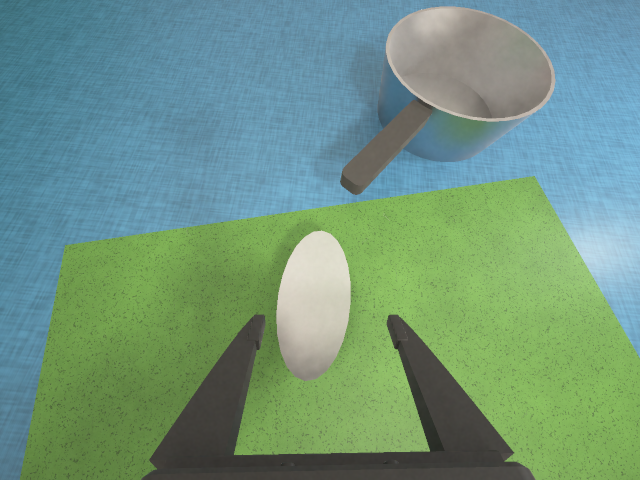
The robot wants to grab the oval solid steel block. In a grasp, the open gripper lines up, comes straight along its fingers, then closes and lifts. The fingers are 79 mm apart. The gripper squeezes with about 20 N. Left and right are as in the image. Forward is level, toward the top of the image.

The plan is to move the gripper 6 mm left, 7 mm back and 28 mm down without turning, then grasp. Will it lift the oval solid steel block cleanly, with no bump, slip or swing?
No

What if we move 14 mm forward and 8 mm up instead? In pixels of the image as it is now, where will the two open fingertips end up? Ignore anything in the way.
(264, 294) and (388, 295)

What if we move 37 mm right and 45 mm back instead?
(322, 401) and (456, 400)

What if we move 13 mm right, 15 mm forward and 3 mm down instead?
(287, 295) and (401, 295)

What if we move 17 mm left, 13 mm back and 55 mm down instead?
(256, 334) and (348, 334)
